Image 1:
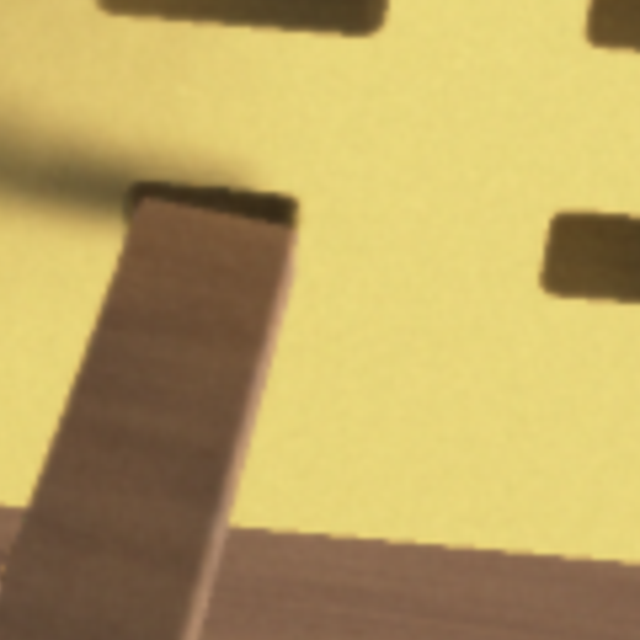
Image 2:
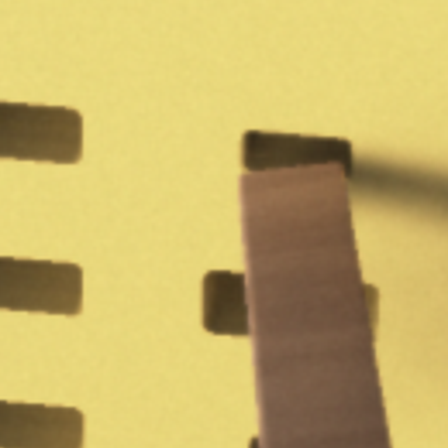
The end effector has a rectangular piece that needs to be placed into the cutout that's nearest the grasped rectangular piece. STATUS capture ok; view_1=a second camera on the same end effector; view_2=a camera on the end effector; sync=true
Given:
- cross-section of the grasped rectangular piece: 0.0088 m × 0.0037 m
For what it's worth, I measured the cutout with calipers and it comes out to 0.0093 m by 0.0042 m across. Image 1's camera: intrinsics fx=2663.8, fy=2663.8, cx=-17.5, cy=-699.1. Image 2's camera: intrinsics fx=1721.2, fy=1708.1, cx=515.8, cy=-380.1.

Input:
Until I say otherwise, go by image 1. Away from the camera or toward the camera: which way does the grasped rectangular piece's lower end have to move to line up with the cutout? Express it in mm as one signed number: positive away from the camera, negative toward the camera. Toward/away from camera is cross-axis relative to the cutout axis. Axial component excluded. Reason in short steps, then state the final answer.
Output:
Image 1: leading end at (216, 241), cutout at (211, 221)
Image 2: leading end at (290, 185), cutout at (296, 156)
Let g be the gap along the axis, d the offset away from image 1's camera, and s the offset to the right in image 1
s ≈ 0.2 mm
In image 1 it looks 1.0 mm out along the axis: 0.62 g + 0.78 d = 1.0
In image 2 it looks 2.4 mm out along the axis: 0.61 g - 0.75 d + 0.26 s = 2.4
Solving: g = 2.7 mm, d = -0.9 mm
Final answer: 0.9

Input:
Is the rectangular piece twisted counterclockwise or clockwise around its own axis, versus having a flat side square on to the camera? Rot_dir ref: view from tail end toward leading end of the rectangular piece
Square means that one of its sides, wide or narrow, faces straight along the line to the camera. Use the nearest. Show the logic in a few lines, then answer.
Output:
Across its leading end, its midline runs from (137, 225) to (296, 257)
Square to the camera, that would run from (139, 212) to (293, 270)
So it's rolled about 11° counterclockwise
Final answer: Counterclockwise

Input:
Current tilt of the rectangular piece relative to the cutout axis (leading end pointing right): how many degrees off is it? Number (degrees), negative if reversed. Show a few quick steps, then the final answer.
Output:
Leading end at (216, 241)
20 mm back along its center line: (133, 501)
If it were straight, that would be at (235, 521)
The difference has a component of 100.1 px left
At about 21.08 px/mm, that's 100.1 / 21.08 = 4.7 mm
Its tail end leans asin(4.7 / 20) = 14° that way, so its leading end points right
Final answer: 14

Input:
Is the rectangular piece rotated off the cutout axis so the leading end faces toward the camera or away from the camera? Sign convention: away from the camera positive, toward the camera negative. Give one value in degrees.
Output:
3
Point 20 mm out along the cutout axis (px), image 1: (229, 493)
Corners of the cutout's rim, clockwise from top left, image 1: (131, 182), (299, 197), (290, 260), (124, 245)
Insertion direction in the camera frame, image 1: [0.04, -0.33, 0.94]
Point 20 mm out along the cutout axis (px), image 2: (254, 322)
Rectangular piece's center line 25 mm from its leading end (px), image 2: (320, 412)
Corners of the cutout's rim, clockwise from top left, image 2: (243, 130), (352, 140), (349, 181), (242, 171)
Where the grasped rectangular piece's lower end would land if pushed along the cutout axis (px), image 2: (296, 165)
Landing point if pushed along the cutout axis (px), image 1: (213, 208)
